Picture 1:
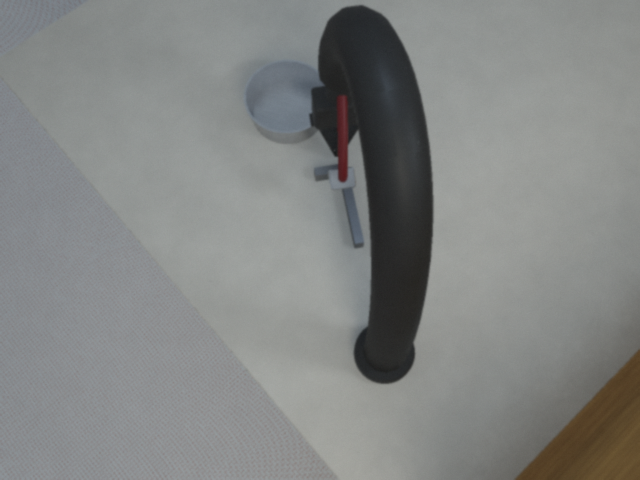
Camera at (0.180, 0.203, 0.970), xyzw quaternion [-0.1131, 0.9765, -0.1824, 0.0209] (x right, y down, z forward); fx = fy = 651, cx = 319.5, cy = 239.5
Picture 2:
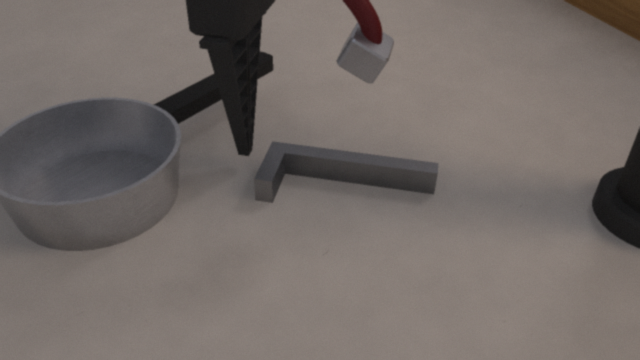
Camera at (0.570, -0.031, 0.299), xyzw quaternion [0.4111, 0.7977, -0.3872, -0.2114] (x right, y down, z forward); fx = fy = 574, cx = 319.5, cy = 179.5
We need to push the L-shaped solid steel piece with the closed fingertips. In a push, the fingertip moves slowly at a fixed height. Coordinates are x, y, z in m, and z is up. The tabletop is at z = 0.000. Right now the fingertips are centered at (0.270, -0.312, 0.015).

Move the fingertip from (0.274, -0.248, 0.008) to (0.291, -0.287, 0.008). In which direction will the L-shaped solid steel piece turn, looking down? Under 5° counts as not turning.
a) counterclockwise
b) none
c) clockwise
c
